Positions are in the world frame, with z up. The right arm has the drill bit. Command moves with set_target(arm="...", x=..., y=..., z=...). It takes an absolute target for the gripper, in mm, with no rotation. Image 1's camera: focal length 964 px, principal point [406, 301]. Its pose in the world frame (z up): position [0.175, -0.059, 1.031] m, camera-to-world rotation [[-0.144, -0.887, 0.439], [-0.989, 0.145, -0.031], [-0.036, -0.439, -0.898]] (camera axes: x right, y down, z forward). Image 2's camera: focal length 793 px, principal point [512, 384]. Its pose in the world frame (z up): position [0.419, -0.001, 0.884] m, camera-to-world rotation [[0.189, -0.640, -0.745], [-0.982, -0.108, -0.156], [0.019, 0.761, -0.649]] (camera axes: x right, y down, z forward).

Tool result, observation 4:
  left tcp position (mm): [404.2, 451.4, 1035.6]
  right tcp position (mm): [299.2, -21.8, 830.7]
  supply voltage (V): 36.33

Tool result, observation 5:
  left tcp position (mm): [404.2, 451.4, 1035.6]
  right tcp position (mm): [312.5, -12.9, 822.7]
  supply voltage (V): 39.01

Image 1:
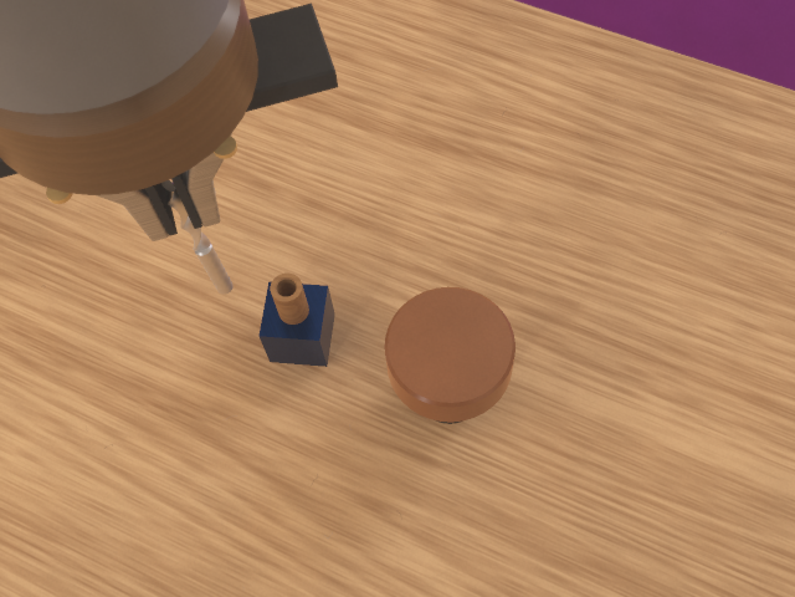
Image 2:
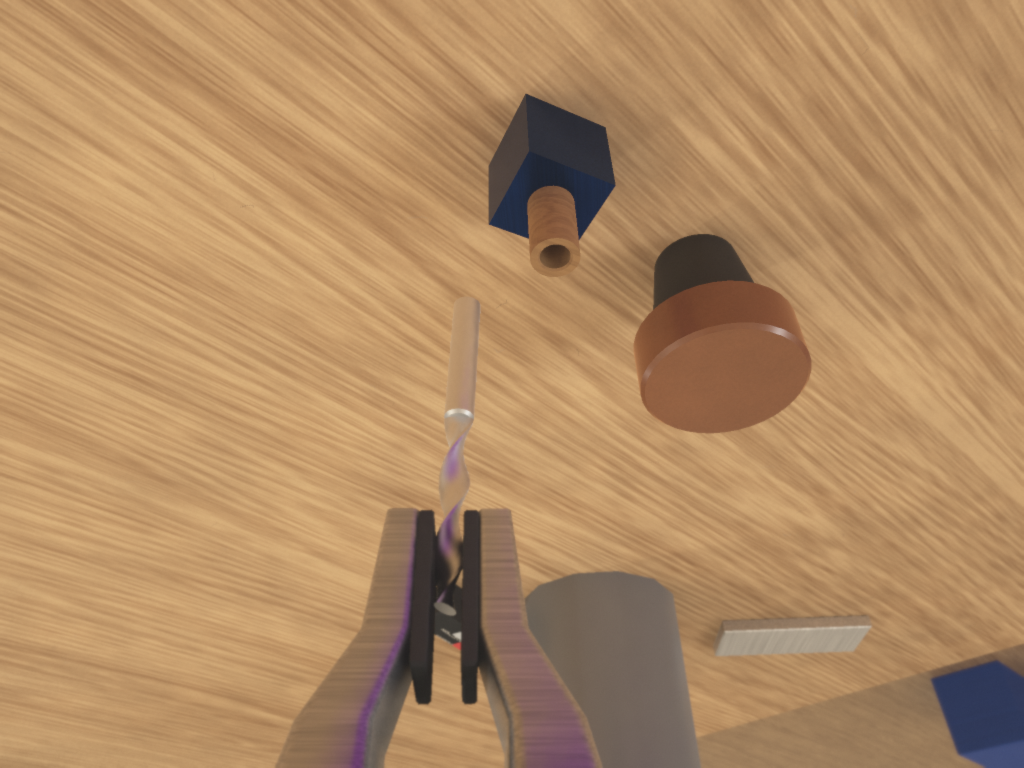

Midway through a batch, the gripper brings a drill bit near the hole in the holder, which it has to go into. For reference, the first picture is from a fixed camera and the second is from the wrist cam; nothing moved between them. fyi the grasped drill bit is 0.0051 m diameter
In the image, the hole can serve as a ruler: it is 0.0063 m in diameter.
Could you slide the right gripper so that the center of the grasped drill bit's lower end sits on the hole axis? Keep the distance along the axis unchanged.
set_target(arm="right", x=316.2, y=-29.9, z=822.7)

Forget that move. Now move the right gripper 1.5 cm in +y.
set_target(arm="right", x=312.5, y=2.1, z=822.7)
